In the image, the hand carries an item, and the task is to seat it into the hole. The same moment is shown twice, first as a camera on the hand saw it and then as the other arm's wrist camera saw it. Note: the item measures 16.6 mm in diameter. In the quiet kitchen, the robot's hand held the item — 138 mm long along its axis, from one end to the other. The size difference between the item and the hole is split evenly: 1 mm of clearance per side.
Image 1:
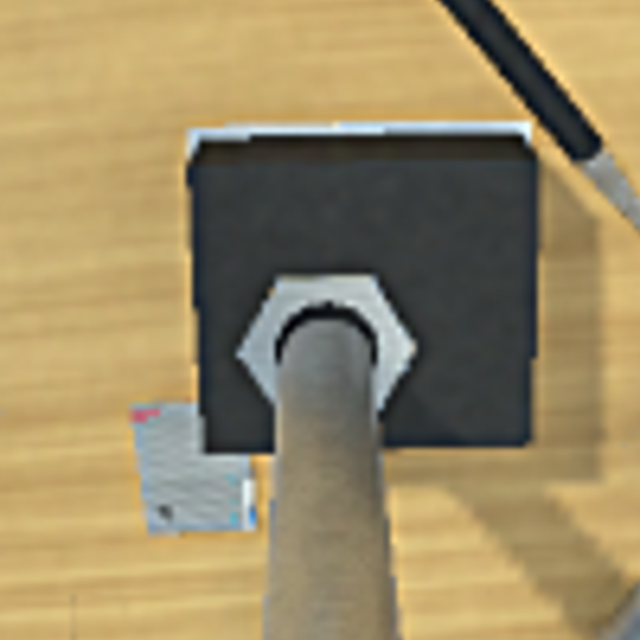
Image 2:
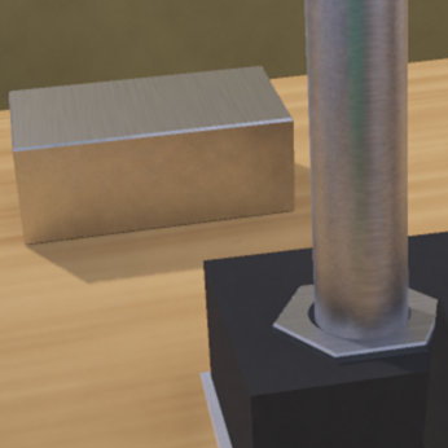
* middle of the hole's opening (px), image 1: [327, 351]
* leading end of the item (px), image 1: [326, 363]
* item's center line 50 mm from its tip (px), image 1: [328, 477]
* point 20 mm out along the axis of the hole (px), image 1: [327, 391]
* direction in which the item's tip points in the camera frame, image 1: [-0.08, -0.43, 0.90]
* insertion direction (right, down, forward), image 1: [-0.08, -0.43, 0.90]
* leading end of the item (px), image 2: [361, 316]
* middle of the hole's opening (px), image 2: [359, 312]
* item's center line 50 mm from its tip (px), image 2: [356, 43]
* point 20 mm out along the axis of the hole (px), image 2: [357, 209]
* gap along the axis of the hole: 0.2 mm
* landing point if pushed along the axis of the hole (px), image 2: [361, 317]
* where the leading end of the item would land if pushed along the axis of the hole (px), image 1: [326, 362]
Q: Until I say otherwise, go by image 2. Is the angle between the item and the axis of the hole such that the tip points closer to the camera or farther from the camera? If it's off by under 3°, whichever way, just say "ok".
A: ok
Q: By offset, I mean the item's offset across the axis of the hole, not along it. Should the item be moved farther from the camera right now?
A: Yes
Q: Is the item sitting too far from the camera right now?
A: No
